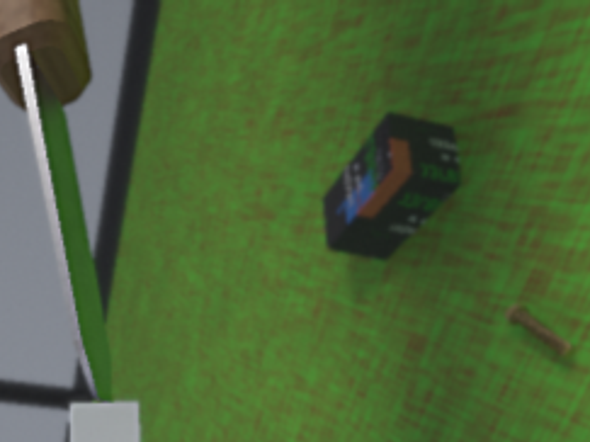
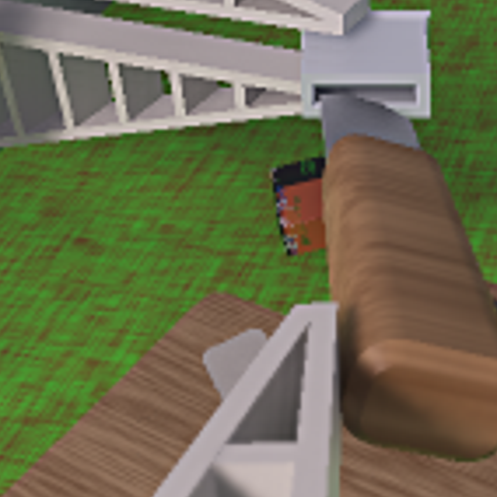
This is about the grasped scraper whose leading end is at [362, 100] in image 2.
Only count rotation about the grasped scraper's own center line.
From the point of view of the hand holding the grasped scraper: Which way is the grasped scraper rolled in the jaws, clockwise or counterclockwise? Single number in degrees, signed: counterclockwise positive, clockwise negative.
-17
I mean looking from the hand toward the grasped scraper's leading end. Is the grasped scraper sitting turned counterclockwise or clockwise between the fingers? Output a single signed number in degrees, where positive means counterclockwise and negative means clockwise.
-17
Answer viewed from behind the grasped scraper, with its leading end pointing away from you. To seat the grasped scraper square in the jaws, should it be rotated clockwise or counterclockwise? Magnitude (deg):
17 degrees counterclockwise
